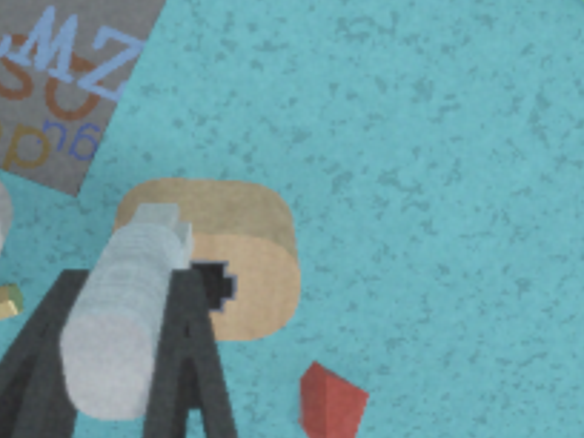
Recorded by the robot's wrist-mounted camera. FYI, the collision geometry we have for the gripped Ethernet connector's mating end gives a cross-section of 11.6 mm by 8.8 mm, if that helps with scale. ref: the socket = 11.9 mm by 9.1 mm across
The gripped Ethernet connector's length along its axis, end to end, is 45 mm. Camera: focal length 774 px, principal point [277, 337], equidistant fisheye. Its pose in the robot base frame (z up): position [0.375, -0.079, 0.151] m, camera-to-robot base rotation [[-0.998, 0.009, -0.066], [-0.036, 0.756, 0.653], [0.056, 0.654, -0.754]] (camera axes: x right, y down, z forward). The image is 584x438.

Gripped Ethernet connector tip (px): [161, 234]
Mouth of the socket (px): [205, 286]
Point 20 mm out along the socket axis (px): [204, 350]
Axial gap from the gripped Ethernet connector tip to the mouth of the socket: 16.1 mm
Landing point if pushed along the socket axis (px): [166, 188]
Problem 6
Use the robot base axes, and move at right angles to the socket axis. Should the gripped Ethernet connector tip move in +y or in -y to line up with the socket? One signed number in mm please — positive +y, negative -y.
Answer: +23.5
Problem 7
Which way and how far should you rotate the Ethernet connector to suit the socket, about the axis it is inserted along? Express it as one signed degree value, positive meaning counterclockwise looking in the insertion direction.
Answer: -5.5°
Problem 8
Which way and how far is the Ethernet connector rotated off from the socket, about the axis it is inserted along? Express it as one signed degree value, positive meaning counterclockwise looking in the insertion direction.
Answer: +5.5°
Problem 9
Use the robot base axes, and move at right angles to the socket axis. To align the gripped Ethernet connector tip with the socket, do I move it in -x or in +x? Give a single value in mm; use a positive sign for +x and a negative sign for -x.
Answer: -7.0
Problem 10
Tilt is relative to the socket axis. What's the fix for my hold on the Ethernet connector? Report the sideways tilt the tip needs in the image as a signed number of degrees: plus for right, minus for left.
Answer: -5.1°
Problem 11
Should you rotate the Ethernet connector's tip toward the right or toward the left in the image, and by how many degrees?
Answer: Toward the left, 5.1°
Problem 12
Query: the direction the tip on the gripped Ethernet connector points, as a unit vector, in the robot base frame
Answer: [-0.07, 0.22, -0.97]
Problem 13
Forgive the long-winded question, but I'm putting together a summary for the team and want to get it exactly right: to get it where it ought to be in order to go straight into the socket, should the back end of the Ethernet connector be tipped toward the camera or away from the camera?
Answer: Away
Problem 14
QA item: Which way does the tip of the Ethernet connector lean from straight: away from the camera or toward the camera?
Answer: The tip leans 12.0° away from the camera.
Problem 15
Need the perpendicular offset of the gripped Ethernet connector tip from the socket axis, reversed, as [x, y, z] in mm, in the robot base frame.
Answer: [-7.0, 23.5, 0.0]
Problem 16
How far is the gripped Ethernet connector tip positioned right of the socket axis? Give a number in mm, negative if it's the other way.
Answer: -9.1
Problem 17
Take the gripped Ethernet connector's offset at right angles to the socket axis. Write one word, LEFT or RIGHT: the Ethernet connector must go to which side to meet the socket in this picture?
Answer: RIGHT
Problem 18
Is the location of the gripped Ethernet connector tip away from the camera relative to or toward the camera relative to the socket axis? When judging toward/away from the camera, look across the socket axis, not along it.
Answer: Toward
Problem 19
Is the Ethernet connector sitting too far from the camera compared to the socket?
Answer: No
